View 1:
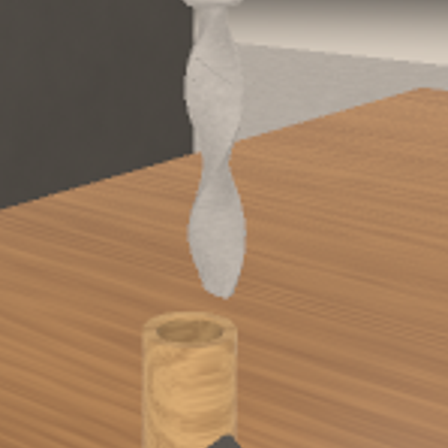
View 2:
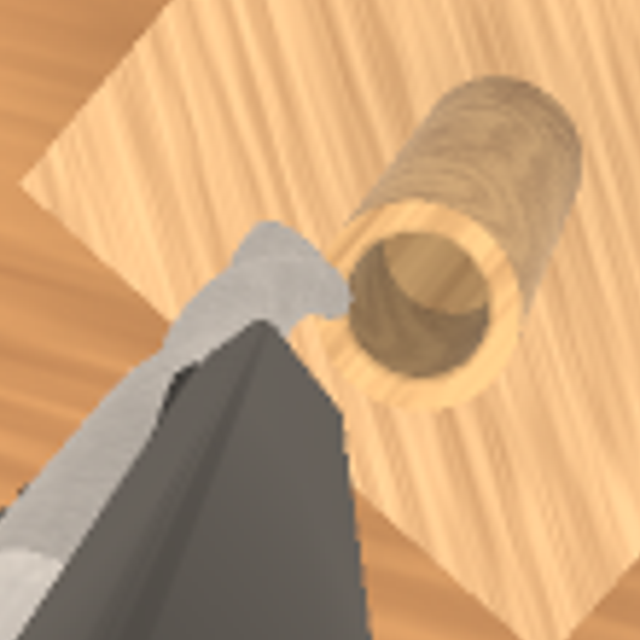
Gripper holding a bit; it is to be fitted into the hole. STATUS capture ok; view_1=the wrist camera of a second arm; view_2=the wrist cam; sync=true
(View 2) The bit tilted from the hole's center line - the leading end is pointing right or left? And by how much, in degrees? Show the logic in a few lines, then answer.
Leading end at (299, 269)
10 mm back along its center line: (278, 297)
If it were straight, that would be at (275, 299)
The difference has a component of 2.8 px right
At about 12.64 px/mm, that's 2.8 / 12.64 = 0.2 mm
Its tail end leans asin(0.2 / 10) = 1° that way, so its leading end points left
Final answer: Left, 1 degree
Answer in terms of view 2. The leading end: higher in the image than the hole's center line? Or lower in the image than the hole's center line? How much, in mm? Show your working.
Leading end at (299, 269), hole at (416, 306)
Gap along the axis ≈ 11.3 mm
Pushed straight in, it lands at (323, 238)
Its miss has a component of 63.1 px up in the image
Scale that way ≈ 11.77 px/mm
Offset = 63.1 / 11.77 = 5.4 mm
Final answer: Higher, 5.4 mm
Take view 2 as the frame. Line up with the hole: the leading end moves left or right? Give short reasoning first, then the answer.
Leading end at (299, 269), hole at (416, 306)
Gap along the axis ≈ 11.3 mm
Pushed straight in, it lands at (323, 238)
Its miss has a component of 93.5 px left
Scale that way ≈ 11.66 px/mm
Offset = 93.5 / 11.66 = 8.0 mm
Final answer: Right
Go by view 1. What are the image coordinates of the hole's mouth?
(189, 329)
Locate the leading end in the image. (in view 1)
(217, 287)
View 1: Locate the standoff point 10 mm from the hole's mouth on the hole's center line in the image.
(190, 278)
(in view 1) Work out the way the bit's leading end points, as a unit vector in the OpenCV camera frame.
[0.02, 0.96, 0.26]
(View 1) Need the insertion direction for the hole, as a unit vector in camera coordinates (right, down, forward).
[0.00, 0.97, 0.25]
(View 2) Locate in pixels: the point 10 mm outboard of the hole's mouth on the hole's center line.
(399, 336)
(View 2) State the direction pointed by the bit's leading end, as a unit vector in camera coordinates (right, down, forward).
[0.18, 0.02, 0.98]
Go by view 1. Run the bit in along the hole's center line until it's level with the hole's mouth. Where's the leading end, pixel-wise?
(216, 347)
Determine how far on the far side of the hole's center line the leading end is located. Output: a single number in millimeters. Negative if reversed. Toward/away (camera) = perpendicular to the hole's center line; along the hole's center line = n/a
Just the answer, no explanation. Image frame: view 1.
-8.2
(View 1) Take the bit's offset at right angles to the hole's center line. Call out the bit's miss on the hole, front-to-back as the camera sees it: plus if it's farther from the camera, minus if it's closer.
-8.2 mm
